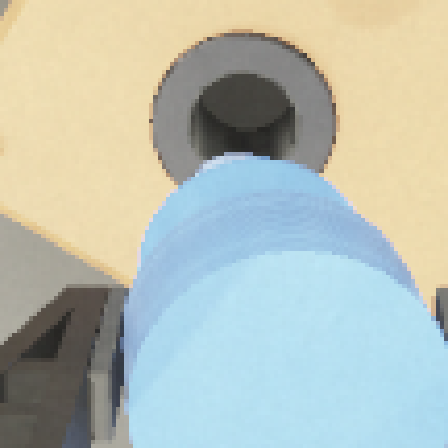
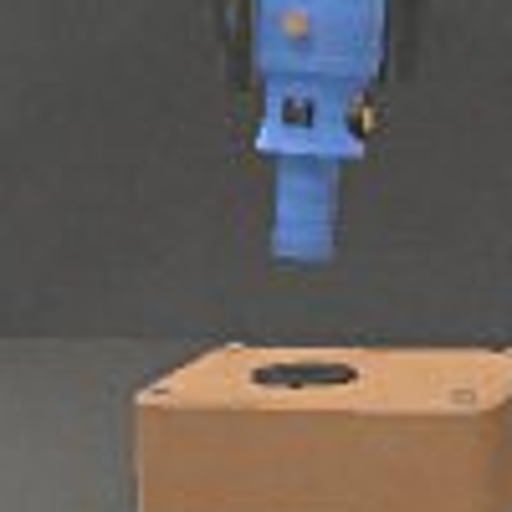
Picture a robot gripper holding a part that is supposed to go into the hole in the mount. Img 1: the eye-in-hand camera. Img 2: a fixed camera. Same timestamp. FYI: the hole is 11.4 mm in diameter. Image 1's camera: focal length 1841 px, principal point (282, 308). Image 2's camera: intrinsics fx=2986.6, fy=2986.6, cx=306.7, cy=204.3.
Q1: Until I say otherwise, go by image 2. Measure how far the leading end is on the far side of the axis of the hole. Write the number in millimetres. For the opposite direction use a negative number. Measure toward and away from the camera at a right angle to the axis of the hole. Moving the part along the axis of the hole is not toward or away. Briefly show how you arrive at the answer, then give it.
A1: Image 2: leading end at (302, 255), hole at (303, 370)
Image 1: leading end at (236, 205), hole at (243, 126)
Let g be the gap along the axis, d the offset away from image 2's camera, and s the offset to the right in image 2
s ≈ 0.3 mm
In image 2 it looks 21.3 mm out along the axis: 0.99 g + 0.17 d = 21.3
In image 1 it looks 7.6 mm out along the axis: 0.26 g - 0.94 d + 0.2 s = 7.6
Solving: g = 21.9 mm, d = -2.0 mm
Answer: -2.0
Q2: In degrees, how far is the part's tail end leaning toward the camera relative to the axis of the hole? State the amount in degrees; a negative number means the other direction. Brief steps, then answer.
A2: If it were straight, the part would be seen about 82° from end-on
It's seen about 85° from end-on
Its tail end leans 85 - 82 = 3° away from the camera, so its leading end points toward the camera
Answer: -3
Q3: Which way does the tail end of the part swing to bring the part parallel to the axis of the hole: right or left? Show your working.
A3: Leading end at (302, 255)
30 mm back along its center line: (313, 93)
If it were straight, that would be at (297, 93)
The difference has a component of 15.9 px right
At about 5.44 px/mm, that's 15.9 / 5.44 = 2.9 mm
Its tail end leans asin(2.9 / 30) = 6° that way, so its leading end points left
Answer: Left
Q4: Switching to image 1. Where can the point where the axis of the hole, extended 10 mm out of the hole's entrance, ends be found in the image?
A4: (241, 152)
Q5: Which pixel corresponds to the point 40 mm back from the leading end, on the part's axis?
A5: (279, 359)
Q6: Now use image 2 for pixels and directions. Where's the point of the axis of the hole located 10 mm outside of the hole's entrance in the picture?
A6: (302, 317)
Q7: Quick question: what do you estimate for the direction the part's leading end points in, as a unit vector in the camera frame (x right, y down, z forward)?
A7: [-0.07, 0.99, 0.08]
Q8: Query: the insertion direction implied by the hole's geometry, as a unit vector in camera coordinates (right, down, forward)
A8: [0.03, 0.99, 0.12]
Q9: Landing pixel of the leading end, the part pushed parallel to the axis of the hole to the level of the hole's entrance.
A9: (305, 372)
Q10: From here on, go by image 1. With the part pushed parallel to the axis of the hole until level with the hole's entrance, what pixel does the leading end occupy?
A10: (241, 143)
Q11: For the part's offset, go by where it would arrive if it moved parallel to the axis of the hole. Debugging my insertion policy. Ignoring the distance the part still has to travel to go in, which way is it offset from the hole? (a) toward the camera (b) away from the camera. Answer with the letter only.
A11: b
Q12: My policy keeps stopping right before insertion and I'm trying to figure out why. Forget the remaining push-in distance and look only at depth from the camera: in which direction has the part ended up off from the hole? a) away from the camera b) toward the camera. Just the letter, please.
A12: a
